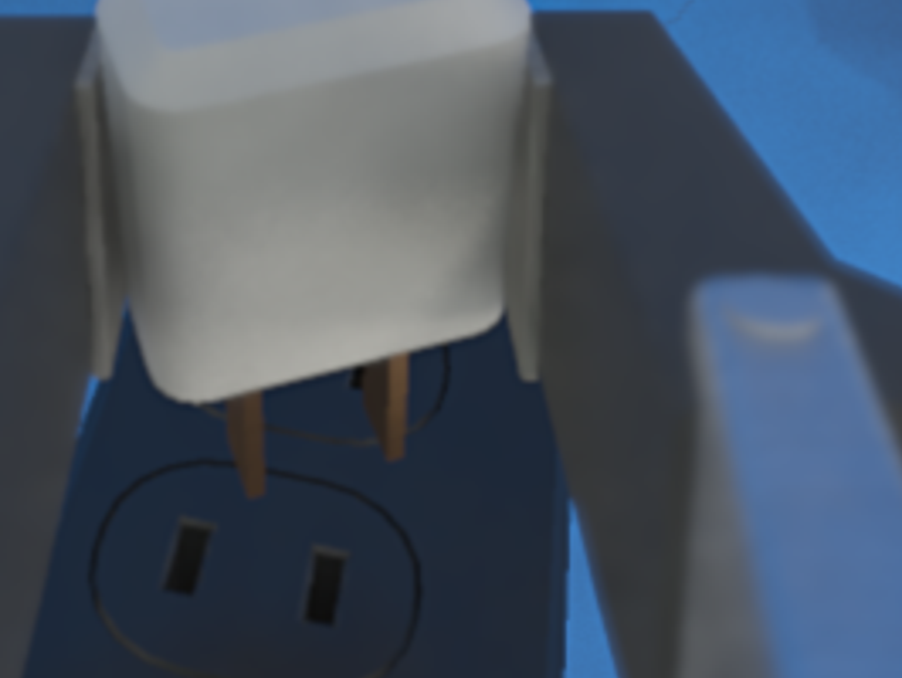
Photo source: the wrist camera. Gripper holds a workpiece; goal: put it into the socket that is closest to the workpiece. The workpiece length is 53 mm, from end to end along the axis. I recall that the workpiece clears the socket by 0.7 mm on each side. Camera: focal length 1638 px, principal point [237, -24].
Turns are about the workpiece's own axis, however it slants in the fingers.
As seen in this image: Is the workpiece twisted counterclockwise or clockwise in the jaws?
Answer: counterclockwise
